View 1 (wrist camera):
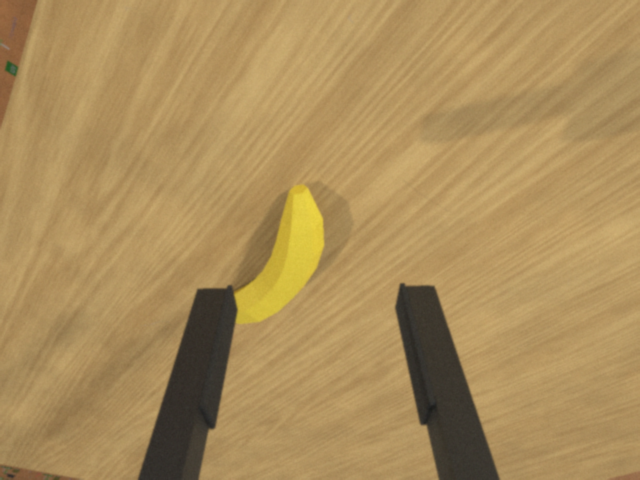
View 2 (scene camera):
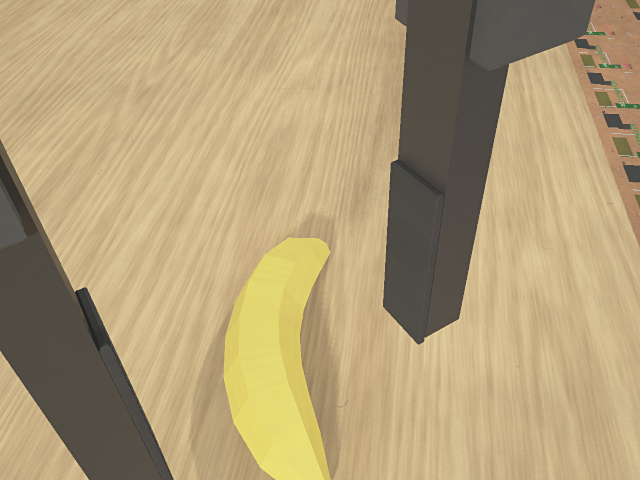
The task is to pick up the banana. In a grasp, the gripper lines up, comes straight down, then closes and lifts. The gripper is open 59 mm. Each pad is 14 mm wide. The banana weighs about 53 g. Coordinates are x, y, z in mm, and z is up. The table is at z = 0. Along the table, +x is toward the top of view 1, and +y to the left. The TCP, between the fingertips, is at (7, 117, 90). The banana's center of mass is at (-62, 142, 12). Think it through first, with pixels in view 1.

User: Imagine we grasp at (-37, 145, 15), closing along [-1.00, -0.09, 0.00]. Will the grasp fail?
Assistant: Open fingertips: (258, 209) and (276, 282)
Their height above the table: 15 mm
Way in: a finger hits the banana at (285, 294).
Answer: Yes.
